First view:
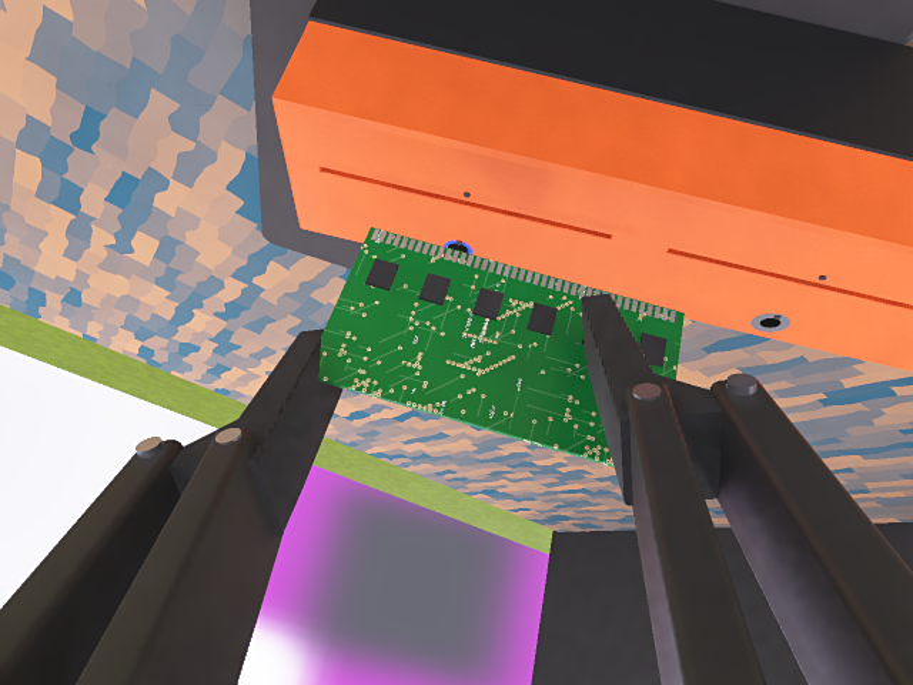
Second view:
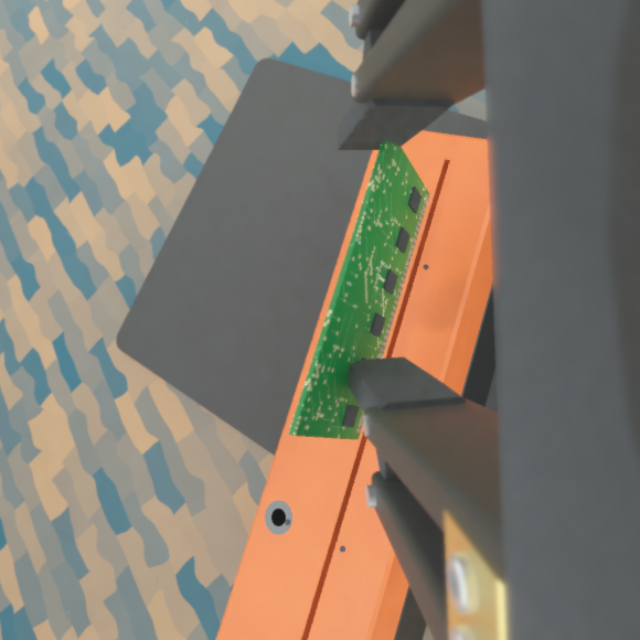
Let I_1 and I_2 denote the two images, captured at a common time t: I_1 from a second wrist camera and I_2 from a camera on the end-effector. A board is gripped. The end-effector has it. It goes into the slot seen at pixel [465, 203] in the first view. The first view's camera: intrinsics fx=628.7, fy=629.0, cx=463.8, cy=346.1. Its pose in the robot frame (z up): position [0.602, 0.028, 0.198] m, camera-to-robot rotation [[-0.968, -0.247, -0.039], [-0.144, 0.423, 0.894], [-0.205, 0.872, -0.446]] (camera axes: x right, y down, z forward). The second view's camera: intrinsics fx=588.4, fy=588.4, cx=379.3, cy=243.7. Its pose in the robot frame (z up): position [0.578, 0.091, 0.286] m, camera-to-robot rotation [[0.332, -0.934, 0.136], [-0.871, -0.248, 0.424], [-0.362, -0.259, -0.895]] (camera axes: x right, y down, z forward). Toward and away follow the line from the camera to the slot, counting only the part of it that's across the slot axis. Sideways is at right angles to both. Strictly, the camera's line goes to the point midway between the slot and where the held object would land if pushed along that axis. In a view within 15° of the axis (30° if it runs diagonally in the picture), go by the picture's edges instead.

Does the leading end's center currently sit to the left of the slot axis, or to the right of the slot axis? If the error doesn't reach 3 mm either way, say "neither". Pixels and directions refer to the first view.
Right

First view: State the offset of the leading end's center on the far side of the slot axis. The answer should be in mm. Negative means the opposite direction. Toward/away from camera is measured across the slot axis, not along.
-5.3

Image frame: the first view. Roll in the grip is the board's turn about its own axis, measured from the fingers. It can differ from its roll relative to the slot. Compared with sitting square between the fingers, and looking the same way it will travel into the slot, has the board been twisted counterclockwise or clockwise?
clockwise

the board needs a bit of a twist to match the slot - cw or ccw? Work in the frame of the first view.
cw

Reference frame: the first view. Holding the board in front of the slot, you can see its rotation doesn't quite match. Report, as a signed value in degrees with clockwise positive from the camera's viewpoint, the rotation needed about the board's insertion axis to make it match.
+2 degrees

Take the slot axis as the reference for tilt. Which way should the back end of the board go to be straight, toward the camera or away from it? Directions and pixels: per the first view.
Away from the camera, by 2°.

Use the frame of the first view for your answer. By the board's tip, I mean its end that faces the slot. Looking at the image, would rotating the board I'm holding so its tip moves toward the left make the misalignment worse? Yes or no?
No

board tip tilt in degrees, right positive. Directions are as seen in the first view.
4
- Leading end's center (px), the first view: x=524, y=270
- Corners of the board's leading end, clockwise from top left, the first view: x=378, y=228, x=677, y=310, x=674, y=313, x=378, y=232
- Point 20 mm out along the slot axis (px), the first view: x=450, y=260
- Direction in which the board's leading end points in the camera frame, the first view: [0.27, -0.84, 0.47]
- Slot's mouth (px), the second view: x=415, y=264
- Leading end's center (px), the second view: x=393, y=310
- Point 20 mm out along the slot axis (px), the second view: x=397, y=251
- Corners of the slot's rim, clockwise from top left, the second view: x=443, y=162, x=448, y=163, x=386, y=373, x=381, y=371
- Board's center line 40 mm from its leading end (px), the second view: x=350, y=278
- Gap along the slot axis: 21.3 mm
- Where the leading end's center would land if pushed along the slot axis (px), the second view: x=413, y=319
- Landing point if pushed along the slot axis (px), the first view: x=537, y=207

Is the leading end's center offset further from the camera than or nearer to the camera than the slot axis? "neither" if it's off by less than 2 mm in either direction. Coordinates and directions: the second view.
Nearer

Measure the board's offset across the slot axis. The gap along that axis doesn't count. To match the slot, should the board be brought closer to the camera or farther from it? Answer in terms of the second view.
Farther
